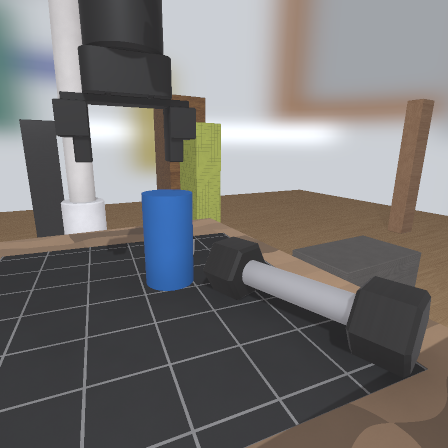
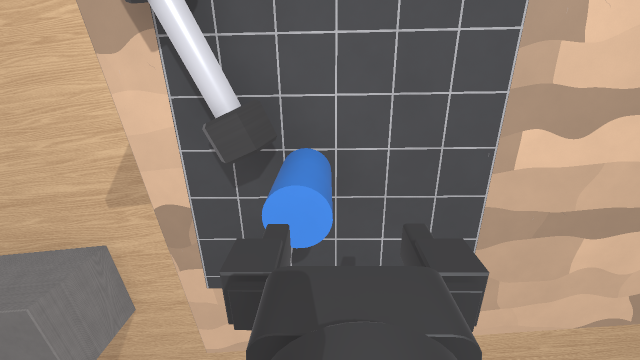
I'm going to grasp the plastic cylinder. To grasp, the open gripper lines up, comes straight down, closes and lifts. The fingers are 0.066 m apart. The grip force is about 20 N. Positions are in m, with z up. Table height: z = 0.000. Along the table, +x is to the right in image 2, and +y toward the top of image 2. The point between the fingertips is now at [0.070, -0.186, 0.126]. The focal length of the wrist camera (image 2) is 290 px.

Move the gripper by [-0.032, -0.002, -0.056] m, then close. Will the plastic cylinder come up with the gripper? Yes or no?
Yes
